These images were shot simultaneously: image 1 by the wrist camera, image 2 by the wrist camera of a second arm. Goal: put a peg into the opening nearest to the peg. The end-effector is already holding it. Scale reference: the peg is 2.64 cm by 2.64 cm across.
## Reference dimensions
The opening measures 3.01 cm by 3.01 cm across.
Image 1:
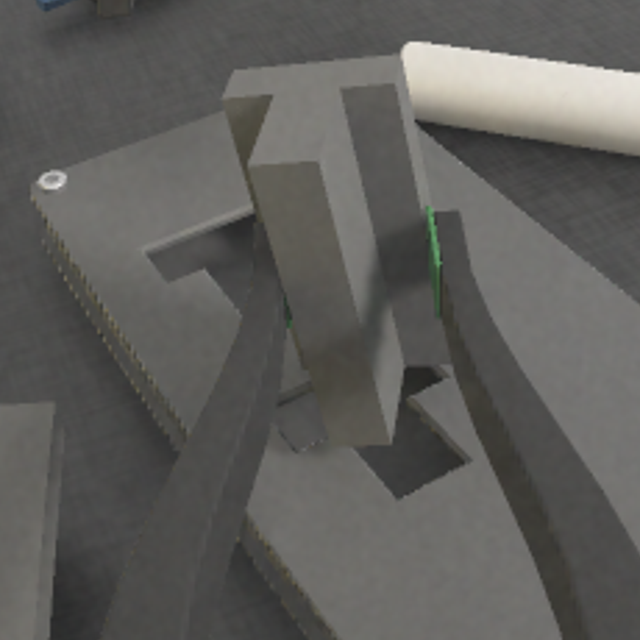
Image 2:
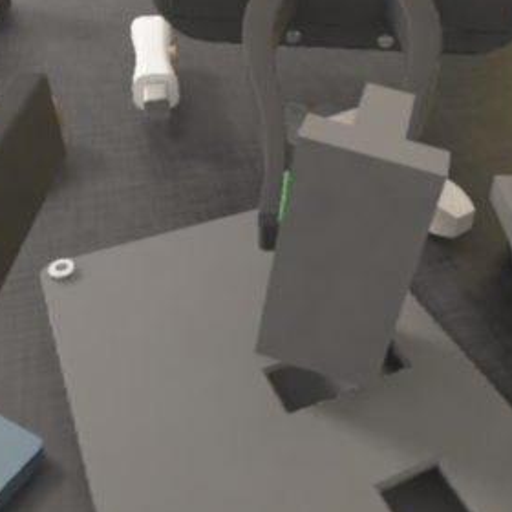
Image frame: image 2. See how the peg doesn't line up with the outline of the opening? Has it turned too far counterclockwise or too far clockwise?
clockwise

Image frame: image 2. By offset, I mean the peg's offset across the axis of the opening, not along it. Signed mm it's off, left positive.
-1.4 mm

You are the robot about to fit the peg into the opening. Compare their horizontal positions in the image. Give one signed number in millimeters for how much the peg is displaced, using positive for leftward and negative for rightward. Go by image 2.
-1.4 mm

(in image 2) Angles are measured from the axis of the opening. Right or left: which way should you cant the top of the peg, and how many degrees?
Left, 8 degrees

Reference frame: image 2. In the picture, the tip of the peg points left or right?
left

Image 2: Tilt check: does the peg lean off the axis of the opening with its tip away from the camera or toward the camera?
Away

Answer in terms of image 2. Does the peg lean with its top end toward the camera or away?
toward

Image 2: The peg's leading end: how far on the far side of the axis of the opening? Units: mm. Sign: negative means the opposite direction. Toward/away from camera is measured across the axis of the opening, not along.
-2.2

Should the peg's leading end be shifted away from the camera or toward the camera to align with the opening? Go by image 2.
Away
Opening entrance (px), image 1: [382, 422]
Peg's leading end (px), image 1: [372, 388]
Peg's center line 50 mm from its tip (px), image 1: [309, 146]
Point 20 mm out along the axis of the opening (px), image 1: [378, 339]
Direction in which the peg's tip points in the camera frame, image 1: [0.20, 0.86, 0.48]
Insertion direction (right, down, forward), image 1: [0.06, 0.86, 0.51]
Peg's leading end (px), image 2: [326, 326]
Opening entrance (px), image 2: [319, 339]
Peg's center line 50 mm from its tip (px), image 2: [374, 147]
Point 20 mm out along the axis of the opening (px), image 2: [323, 275]
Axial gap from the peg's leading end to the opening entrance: 6.6 mm
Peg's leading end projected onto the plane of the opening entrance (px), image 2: [324, 347]
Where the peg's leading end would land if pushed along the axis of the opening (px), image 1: [373, 414]

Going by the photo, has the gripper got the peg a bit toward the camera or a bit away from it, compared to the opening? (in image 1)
A bit away from the camera, 2.2 mm.

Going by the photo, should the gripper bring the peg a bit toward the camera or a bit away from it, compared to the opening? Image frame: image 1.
A bit toward the camera, 2.2 mm.
